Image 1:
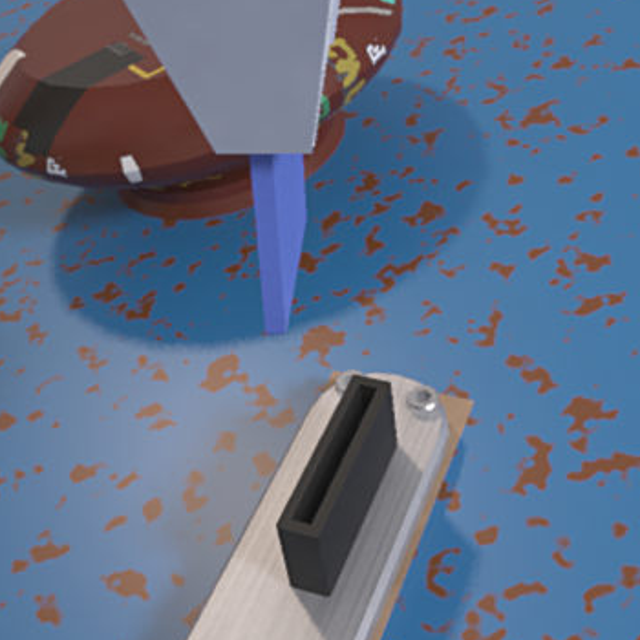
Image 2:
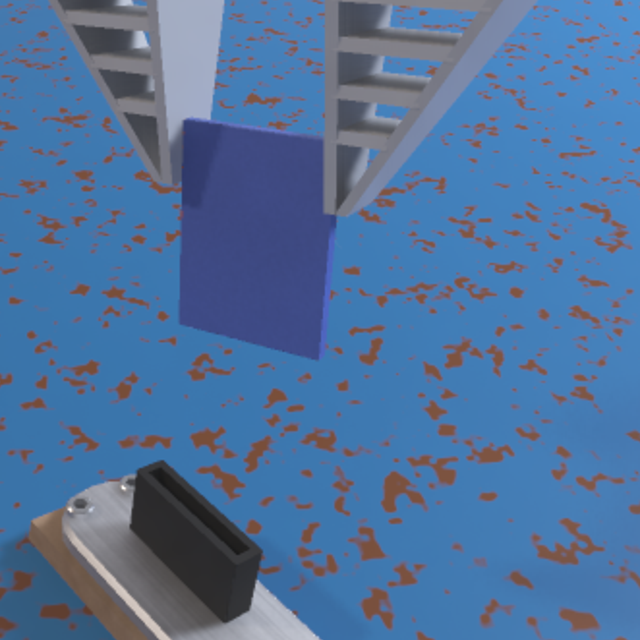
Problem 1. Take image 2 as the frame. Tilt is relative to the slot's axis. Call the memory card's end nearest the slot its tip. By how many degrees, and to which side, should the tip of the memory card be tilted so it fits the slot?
7° to the left
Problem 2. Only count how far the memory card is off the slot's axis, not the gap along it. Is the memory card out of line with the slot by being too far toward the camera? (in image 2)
Yes
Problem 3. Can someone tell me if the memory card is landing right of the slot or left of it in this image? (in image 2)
It's landing right of it.
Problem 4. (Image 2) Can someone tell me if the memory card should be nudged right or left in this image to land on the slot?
It should be nudged left.
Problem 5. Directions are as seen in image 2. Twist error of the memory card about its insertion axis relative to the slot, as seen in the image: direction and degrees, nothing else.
counterclockwise 19°
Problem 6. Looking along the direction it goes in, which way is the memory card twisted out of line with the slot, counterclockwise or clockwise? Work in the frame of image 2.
It's twisted 19° counterclockwise out of line.
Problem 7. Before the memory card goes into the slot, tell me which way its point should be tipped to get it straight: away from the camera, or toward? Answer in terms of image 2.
Away
